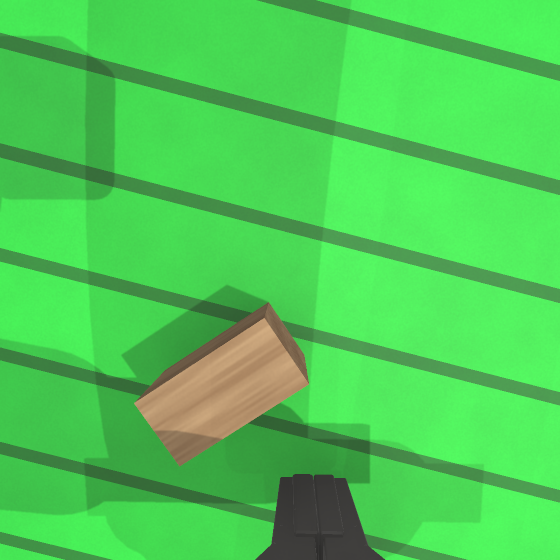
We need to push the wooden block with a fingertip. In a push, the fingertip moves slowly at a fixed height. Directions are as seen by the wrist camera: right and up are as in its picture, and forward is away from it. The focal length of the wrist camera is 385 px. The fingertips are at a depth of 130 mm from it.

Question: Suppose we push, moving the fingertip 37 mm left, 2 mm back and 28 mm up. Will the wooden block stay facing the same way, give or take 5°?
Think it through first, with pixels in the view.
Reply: The push goes from [312, 494] to [202, 414].
In the view, it goes mostly left.
The center of mass is at [228, 376].
The push's line passes below the center of mass.
Pushing left, below the center of mass, turns it clockwise.
Answer: No
